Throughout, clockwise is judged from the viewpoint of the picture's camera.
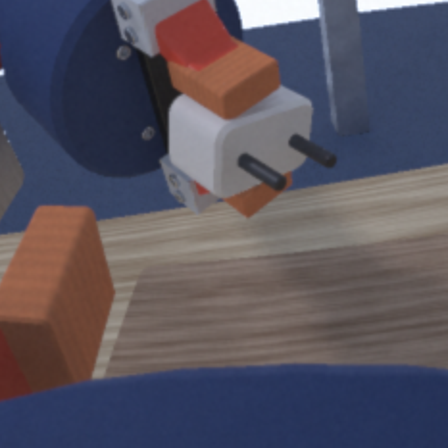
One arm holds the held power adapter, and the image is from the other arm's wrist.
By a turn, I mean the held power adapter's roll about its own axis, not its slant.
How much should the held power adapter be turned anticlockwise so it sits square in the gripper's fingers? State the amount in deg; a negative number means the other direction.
17.3

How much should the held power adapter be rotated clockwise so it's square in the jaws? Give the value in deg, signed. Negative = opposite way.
-17.3
